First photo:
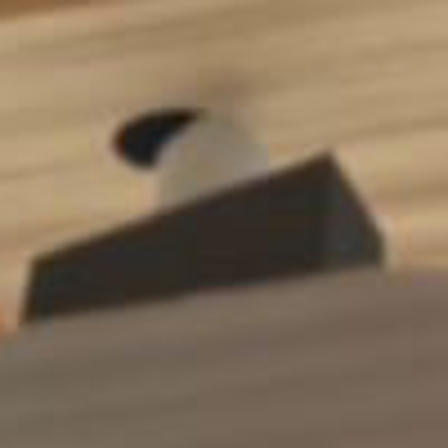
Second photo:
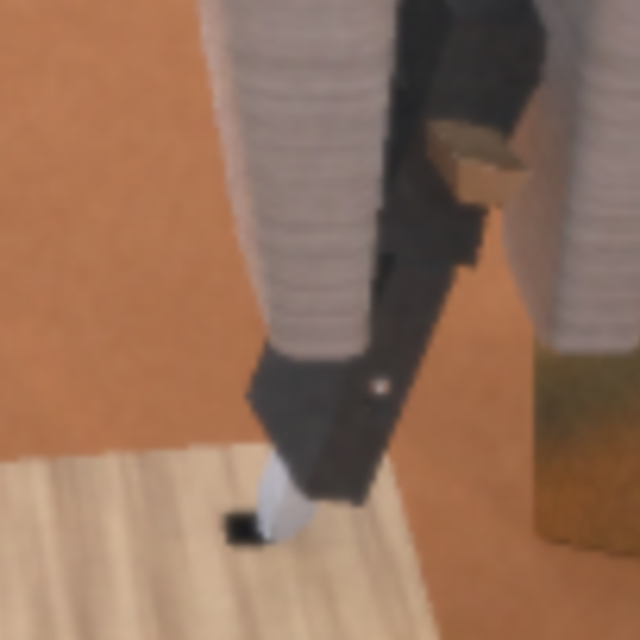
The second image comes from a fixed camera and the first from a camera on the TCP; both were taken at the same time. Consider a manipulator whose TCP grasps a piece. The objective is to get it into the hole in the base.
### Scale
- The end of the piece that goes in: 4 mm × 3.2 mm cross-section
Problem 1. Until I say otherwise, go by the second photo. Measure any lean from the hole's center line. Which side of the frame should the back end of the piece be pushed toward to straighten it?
Left
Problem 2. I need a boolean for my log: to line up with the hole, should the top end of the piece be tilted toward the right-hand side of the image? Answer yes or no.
no
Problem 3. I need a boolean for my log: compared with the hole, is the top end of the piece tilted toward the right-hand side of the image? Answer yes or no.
yes
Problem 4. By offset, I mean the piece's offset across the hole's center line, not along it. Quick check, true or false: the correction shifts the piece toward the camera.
False
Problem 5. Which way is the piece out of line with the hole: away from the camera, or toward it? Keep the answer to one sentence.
It is out of line toward the camera.
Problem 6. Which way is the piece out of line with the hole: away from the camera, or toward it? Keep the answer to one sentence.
It is out of line toward the camera.
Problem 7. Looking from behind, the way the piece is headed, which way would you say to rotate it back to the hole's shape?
Clockwise.
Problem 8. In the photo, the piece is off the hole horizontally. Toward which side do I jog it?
The left side
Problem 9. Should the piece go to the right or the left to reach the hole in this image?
The left
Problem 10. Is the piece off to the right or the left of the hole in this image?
The right
